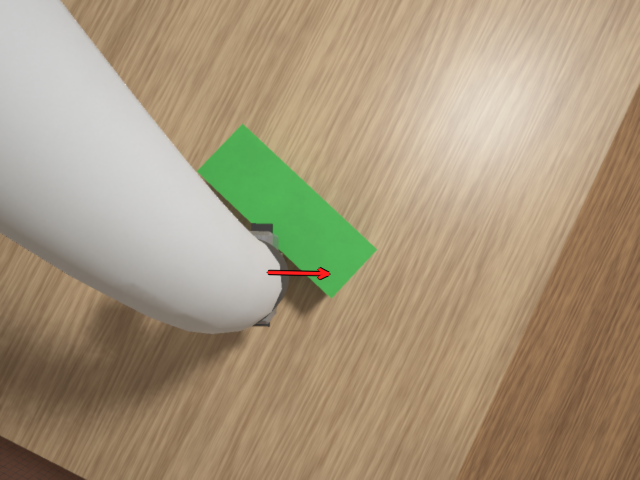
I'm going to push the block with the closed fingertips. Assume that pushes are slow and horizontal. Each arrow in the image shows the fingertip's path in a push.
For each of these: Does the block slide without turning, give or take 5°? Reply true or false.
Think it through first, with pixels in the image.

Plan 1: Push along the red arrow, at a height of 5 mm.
Center of mass: (288, 213)
Path: (268, 272) to (327, 273)
Looking along the push, its line passes 59 mm right of the center of mass.
Pushing on the right turns it counterclockwise.
Answer: false
